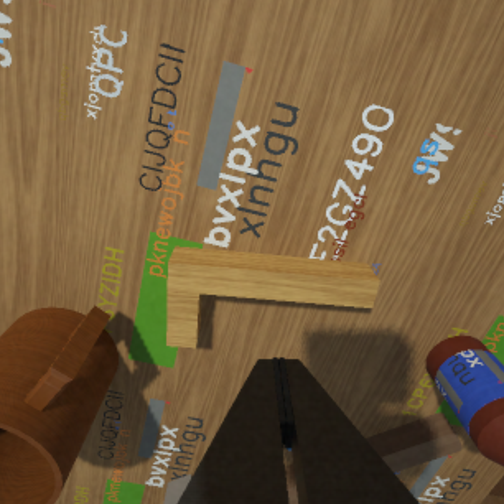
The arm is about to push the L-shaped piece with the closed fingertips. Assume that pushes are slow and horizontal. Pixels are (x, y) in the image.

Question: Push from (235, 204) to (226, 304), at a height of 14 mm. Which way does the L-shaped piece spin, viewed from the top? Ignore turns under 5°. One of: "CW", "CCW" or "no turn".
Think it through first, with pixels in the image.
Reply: In the image, it goes mostly down.
The center of mass is at (249, 285).
The push's line passes left of the center of mass.
Pushing down, left of the center of mass, turns it counterclockwise.
Answer: CCW
